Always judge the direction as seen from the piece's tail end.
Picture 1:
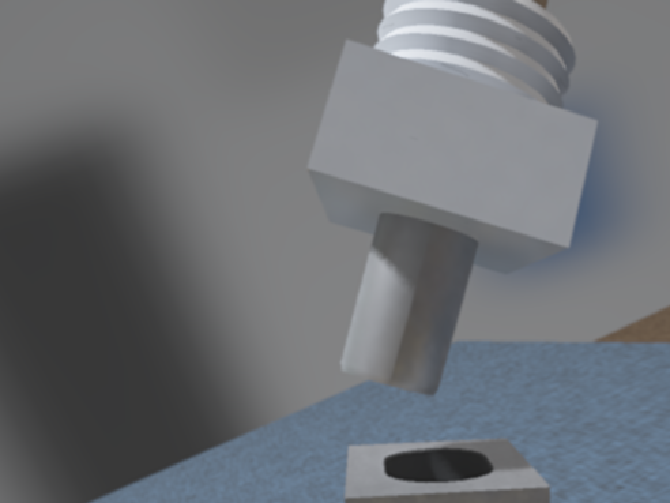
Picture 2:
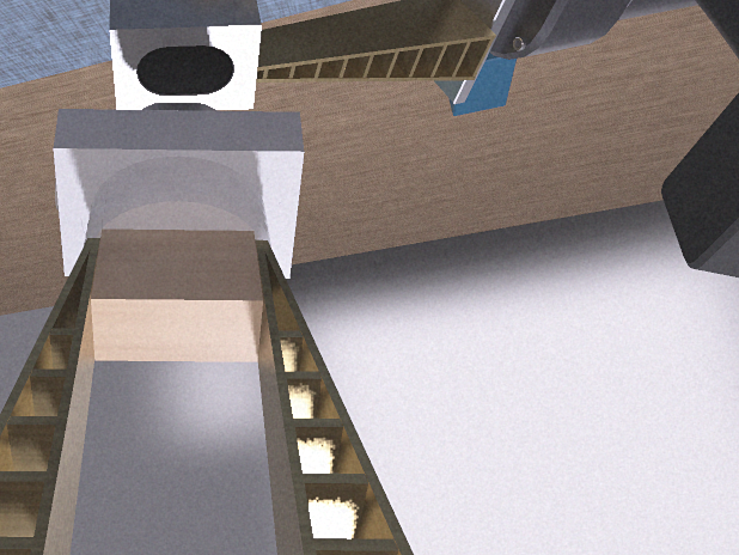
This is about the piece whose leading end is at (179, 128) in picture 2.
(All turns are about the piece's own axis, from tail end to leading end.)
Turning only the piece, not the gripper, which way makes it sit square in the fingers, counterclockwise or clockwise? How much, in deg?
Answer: 0°
